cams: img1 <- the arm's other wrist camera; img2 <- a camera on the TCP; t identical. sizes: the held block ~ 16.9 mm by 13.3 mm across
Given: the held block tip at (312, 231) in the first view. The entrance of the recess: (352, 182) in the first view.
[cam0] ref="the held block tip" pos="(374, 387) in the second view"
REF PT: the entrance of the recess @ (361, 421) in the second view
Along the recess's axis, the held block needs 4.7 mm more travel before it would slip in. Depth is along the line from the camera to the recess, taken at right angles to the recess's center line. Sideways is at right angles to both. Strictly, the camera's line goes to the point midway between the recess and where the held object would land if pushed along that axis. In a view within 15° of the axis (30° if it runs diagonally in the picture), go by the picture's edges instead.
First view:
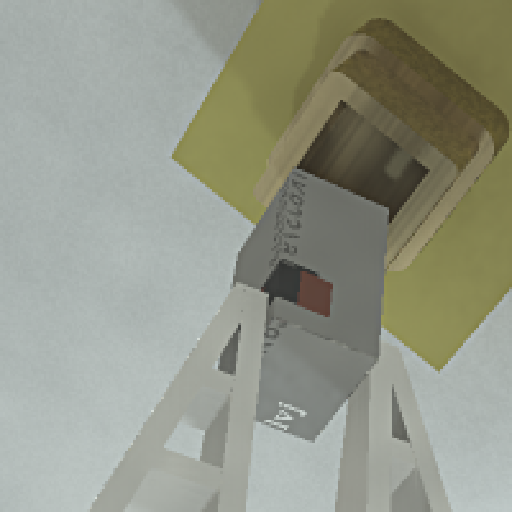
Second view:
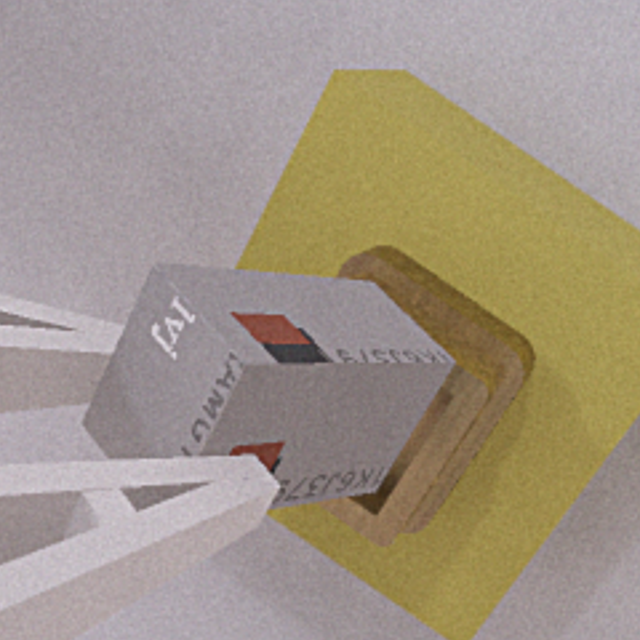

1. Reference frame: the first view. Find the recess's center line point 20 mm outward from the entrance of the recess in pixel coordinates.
(281, 252)

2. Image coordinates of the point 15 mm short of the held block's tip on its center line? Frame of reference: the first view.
(302, 312)

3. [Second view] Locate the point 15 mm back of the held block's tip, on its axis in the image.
(265, 391)

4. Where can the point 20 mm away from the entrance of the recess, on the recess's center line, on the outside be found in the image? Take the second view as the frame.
(280, 490)

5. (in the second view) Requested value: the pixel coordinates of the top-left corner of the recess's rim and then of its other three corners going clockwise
(344, 319), (454, 395), (376, 516), (273, 445)

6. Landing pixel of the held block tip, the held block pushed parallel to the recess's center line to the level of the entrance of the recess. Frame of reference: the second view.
(390, 374)

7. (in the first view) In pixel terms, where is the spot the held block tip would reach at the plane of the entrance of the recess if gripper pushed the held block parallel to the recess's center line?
(327, 215)

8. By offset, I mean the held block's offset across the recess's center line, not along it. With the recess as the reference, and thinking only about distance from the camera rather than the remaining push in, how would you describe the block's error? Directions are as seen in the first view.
Further from the camera than the target

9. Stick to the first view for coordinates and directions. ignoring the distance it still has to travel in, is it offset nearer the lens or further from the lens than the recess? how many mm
further from the lens, 6.6 mm

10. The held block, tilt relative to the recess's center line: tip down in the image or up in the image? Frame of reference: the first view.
up

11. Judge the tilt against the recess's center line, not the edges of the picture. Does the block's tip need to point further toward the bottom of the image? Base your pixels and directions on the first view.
Yes

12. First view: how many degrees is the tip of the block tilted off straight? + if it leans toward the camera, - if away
-3°

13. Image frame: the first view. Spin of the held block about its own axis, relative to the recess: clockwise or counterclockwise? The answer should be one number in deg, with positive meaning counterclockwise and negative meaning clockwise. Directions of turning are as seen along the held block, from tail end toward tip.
1

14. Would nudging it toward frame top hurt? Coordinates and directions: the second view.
Yes
